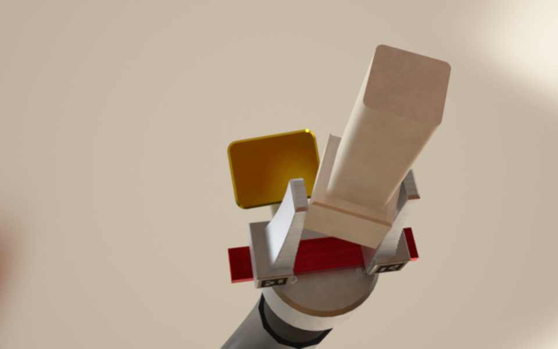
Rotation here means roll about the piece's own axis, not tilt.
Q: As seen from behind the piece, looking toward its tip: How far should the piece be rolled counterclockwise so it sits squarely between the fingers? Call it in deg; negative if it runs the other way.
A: -24

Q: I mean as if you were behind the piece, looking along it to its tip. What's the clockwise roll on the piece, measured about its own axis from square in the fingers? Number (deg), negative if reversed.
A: -24

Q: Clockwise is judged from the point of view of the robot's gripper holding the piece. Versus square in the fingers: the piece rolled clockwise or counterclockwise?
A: Counterclockwise

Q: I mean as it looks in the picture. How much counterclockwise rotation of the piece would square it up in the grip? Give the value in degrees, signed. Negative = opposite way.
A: +24
